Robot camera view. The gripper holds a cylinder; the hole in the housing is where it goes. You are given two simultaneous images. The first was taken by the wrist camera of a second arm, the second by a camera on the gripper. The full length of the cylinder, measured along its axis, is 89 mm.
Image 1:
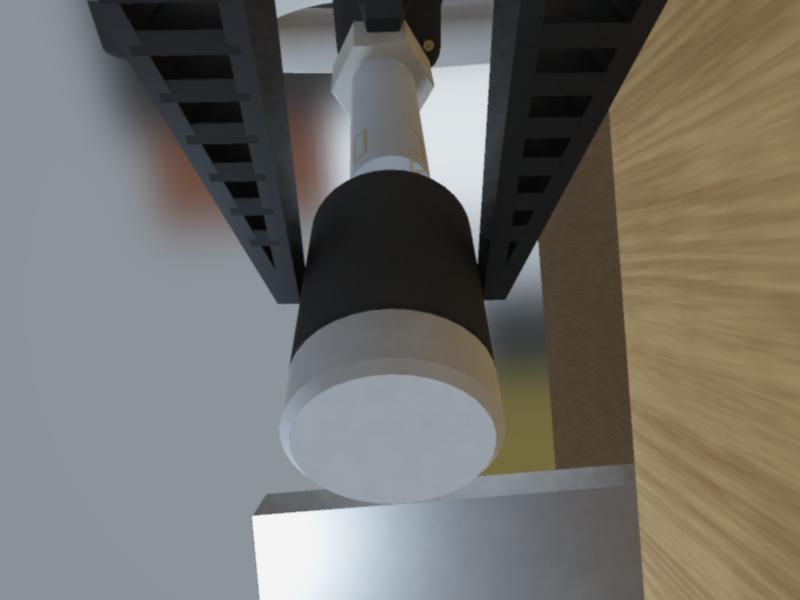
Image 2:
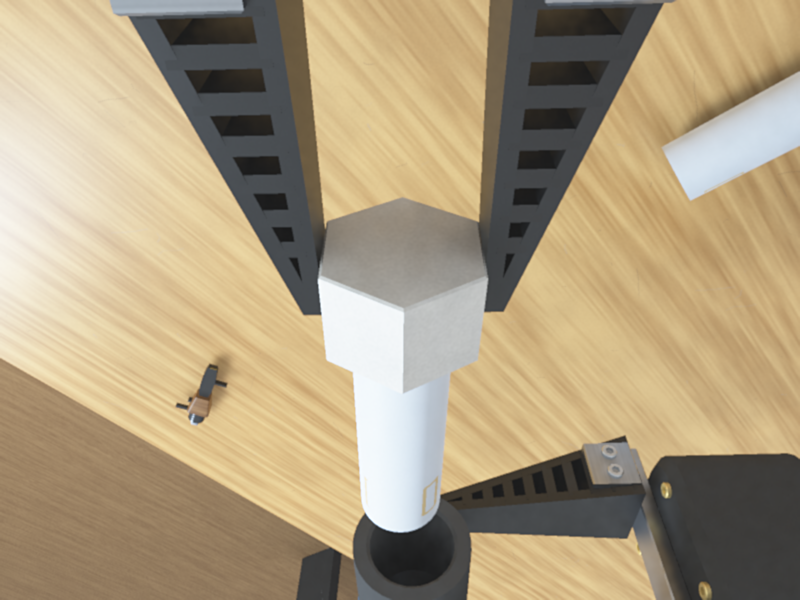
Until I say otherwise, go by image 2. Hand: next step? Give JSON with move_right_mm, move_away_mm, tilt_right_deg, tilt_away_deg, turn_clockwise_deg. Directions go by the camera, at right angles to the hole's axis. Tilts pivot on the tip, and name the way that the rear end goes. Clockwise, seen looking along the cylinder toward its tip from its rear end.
{"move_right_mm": 2.9, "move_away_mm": 0.1, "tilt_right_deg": -2, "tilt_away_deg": 2, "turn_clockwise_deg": 0}
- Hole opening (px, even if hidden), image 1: (391, 240)
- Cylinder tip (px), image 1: (390, 192)
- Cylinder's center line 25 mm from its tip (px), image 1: (387, 147)
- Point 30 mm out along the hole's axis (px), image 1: (390, 176)
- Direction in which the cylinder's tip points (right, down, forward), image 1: [0.05, 0.66, -0.75]
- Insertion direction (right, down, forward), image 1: [0.02, 0.64, -0.77]
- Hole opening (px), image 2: (411, 543)
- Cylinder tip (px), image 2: (400, 495)
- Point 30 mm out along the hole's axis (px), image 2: (410, 487)
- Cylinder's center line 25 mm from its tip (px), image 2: (401, 443)
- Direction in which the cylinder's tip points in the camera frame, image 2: [0.00, 0.74, 0.67]
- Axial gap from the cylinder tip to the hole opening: 0.026 m
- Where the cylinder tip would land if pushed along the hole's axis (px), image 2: (402, 543)
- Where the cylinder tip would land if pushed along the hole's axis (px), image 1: (391, 251)
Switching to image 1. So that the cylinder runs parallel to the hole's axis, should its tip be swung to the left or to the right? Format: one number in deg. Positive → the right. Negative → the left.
-2
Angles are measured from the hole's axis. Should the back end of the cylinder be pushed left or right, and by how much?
Right, 2°
